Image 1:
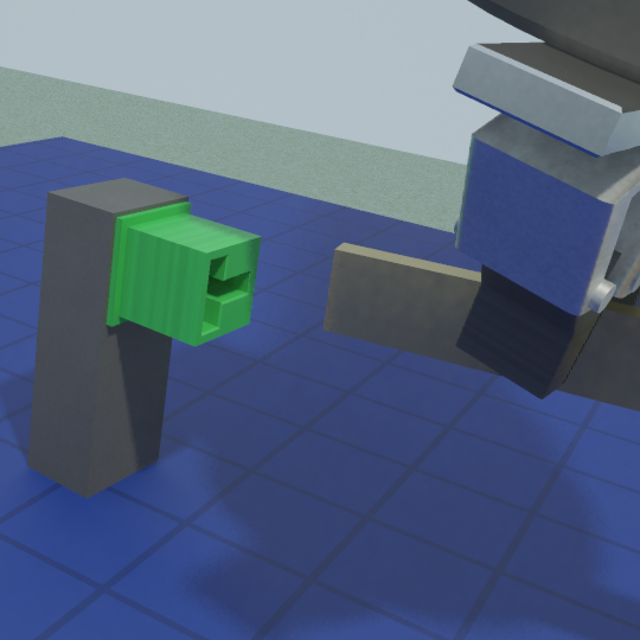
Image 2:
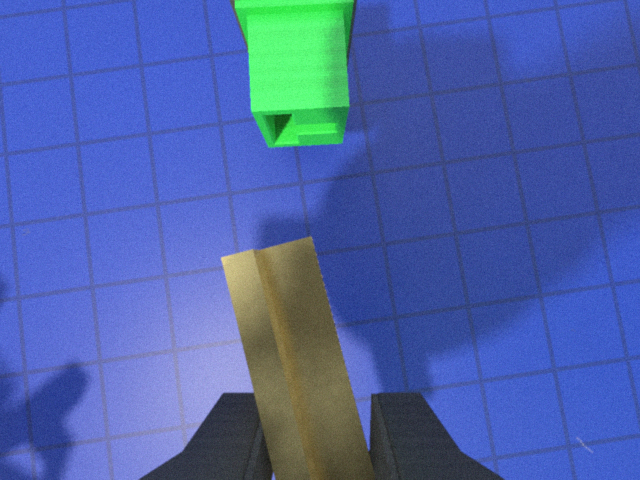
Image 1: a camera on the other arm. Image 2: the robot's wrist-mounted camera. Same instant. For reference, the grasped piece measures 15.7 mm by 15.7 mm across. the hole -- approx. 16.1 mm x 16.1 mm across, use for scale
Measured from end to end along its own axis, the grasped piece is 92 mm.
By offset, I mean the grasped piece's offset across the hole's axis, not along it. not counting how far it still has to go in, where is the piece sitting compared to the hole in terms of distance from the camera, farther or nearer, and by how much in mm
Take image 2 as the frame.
nearer, 11.9 mm
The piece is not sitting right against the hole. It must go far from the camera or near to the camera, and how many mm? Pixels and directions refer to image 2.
Far from the camera, by 11.9 mm.
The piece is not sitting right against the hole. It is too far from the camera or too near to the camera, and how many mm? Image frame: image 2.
Too near to the camera, by 11.9 mm.
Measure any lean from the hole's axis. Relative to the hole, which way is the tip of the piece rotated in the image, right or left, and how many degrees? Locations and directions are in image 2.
Left, 12 degrees
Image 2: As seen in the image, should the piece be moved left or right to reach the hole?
Right
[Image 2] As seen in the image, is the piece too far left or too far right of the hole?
Too far left
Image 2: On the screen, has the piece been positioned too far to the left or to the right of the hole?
It has been positioned too far to the left.
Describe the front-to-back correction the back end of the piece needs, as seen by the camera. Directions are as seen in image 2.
Leaning away from the camera
